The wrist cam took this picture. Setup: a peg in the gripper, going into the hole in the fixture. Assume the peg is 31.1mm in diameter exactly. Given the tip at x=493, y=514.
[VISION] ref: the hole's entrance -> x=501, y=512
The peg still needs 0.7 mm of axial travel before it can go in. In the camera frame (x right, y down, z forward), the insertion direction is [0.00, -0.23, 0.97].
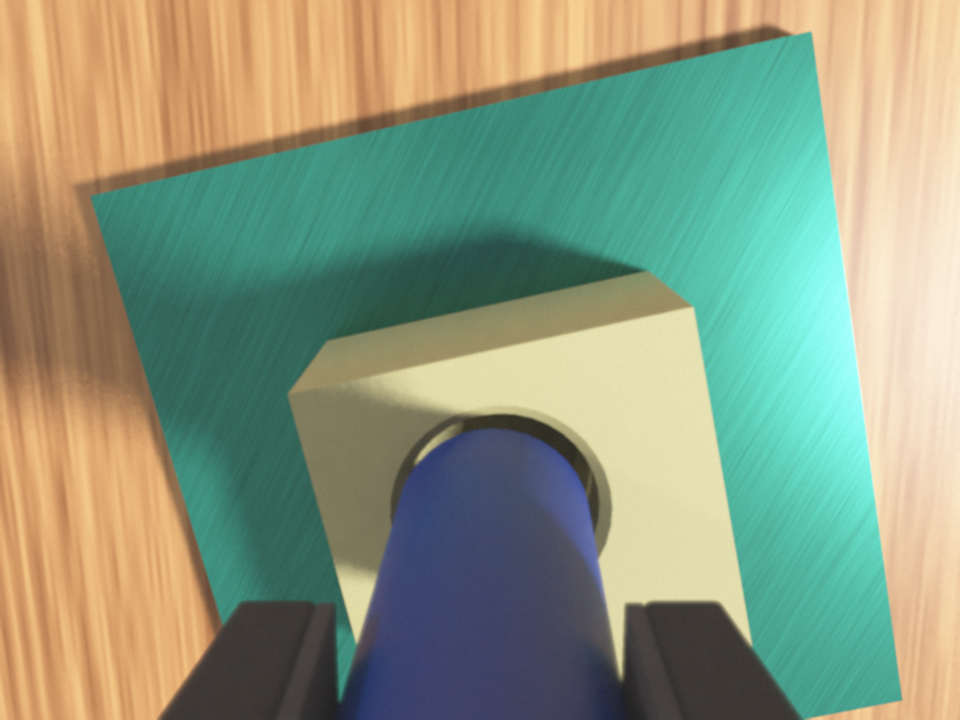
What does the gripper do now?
Tilt the peg's tail end 2 degrees right, pivoting on its tip. Shift the peg 1.2 mm right. Then slide it straight in.

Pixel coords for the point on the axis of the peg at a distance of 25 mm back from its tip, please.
x=490, y=586

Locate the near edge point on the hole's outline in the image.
x=496, y=416

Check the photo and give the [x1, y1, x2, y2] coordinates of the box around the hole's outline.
[402, 417, 600, 603]

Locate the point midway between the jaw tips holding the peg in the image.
x=480, y=686

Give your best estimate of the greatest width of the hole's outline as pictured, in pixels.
199

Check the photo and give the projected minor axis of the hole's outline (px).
186

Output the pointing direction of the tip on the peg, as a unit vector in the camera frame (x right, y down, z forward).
[0.03, -0.25, 0.97]

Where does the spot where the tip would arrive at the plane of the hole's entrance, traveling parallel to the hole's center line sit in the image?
x=493, y=512

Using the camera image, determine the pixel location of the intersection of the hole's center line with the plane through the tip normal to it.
x=501, y=514
